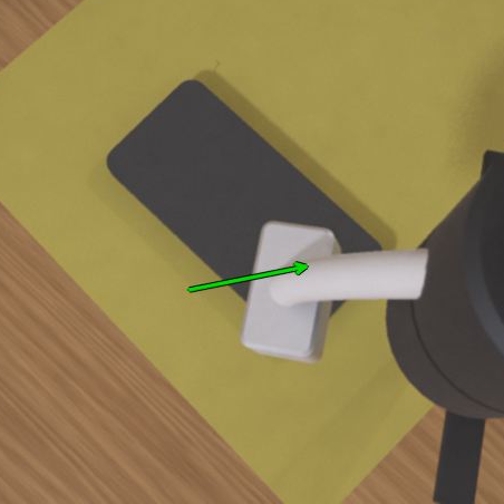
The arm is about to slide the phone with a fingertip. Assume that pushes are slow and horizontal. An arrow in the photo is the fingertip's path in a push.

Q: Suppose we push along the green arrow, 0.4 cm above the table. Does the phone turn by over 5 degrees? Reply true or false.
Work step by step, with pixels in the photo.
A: The push goes from (189, 289) to (305, 266).
In the photo, it goes mostly right.
The center of mass is at (243, 208).
The push's line passes below the center of mass.
Pushing right, below the center of mass, turns it counterclockwise.
Answer: true
